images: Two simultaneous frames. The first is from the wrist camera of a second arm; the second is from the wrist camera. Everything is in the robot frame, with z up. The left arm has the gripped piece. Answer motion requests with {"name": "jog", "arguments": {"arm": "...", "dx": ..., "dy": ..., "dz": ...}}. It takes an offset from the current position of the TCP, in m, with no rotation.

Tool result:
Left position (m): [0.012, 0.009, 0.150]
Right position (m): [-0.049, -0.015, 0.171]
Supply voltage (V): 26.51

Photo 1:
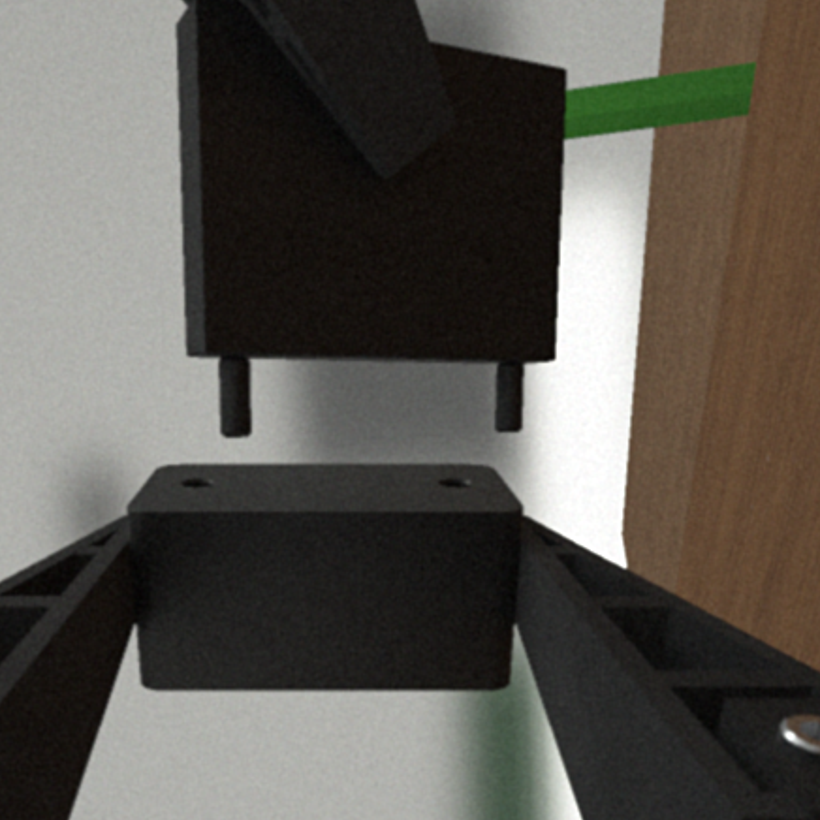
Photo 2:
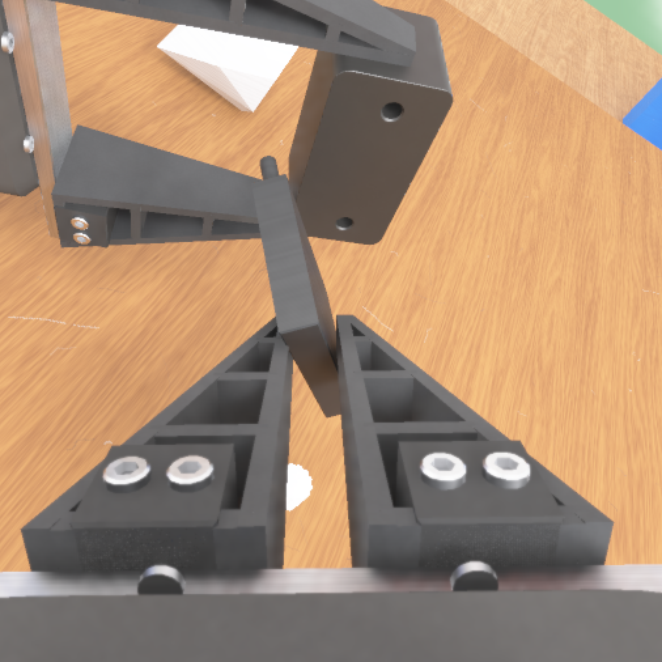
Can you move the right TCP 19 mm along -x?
{"name": "jog", "arguments": {"arm": "right", "dx": -0.019, "dy": 0.000, "dz": 0.000}}
